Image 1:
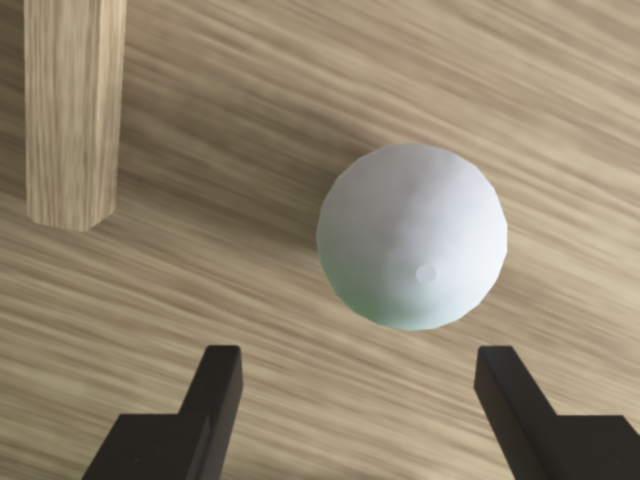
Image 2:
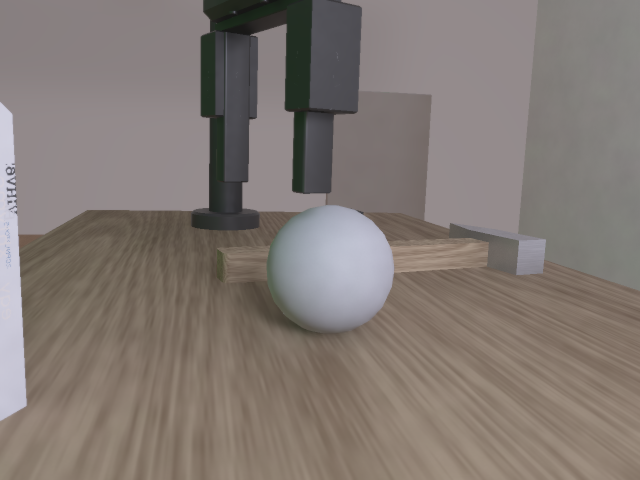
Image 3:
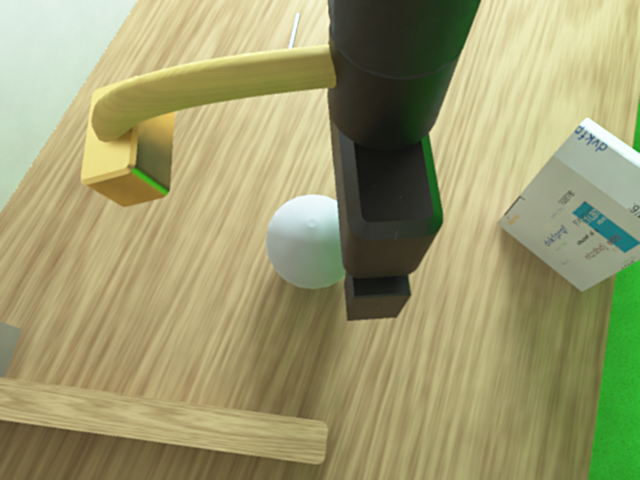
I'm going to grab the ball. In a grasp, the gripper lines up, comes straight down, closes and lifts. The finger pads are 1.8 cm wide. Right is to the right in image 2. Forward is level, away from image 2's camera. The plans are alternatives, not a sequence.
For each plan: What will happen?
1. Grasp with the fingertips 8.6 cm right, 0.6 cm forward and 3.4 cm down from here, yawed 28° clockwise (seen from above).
The fingers miss it, and close on air.
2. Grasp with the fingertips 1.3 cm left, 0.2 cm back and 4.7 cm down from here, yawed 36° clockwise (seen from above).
The fingers miss it, and close on air.
